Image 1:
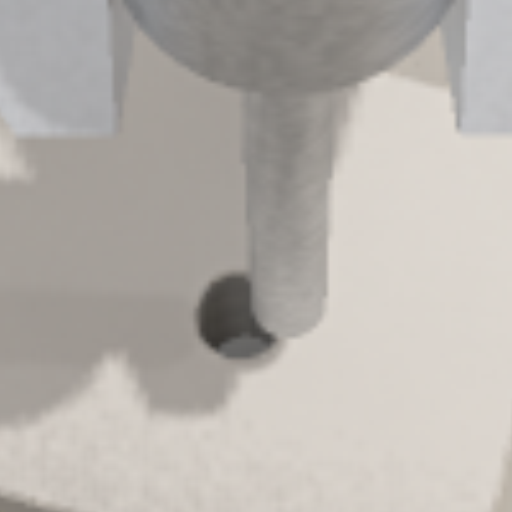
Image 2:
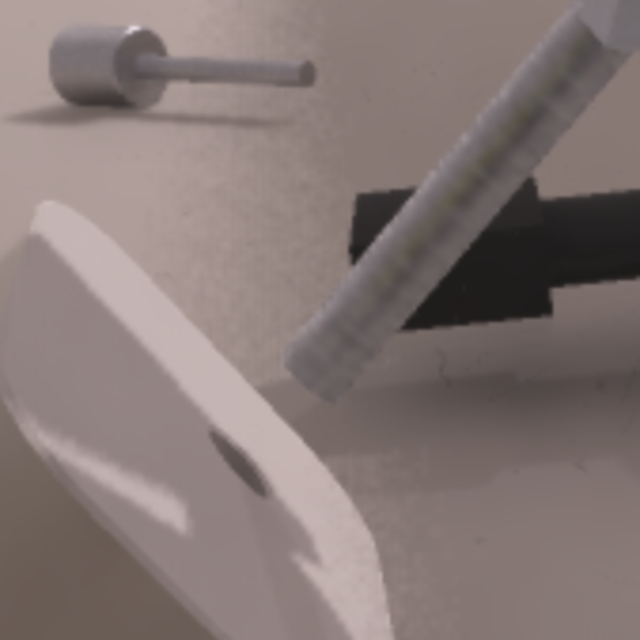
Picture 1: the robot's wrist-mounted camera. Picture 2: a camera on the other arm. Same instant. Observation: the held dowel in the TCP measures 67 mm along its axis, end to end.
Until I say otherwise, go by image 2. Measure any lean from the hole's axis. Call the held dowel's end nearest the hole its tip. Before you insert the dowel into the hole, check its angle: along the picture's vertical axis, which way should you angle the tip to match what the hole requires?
Up
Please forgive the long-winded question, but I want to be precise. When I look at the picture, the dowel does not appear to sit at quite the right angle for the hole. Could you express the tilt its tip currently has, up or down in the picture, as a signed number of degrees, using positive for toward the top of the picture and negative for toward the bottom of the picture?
-10°
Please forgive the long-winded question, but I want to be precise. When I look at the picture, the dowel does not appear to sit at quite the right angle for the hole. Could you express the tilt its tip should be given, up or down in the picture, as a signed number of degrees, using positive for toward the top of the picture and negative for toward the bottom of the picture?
+10°
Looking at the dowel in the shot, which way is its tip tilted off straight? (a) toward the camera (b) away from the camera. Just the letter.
b
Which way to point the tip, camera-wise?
Toward the camera.
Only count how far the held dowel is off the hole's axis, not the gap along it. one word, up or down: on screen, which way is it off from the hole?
up
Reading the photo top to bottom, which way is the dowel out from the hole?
Toward the top
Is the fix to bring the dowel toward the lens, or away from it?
Toward the lens, 3.1 mm.
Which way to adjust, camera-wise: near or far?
Near.
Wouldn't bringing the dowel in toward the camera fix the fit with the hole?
Yes
